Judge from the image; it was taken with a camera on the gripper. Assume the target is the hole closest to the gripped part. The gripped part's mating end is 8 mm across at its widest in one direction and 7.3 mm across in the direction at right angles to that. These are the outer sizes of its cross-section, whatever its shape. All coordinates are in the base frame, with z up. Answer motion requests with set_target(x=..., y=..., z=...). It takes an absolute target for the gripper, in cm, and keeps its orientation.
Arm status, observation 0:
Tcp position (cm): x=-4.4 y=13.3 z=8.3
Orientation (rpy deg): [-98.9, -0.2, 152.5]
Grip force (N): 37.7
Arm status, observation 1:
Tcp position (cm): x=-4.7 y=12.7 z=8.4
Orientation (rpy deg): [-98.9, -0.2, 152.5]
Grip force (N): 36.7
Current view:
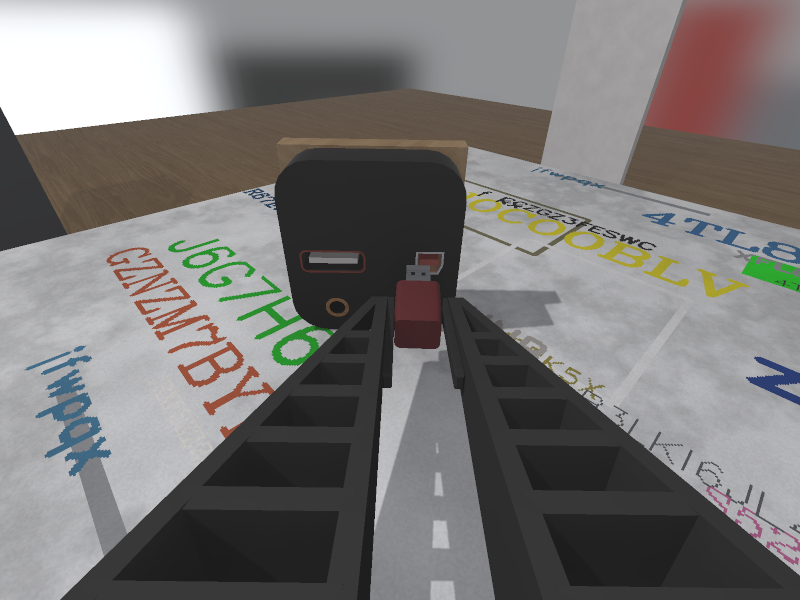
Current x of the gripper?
-4.7
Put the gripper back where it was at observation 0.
set_target(x=-4.4, y=13.3, z=8.3)
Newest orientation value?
[-98.9, -0.2, 152.5]
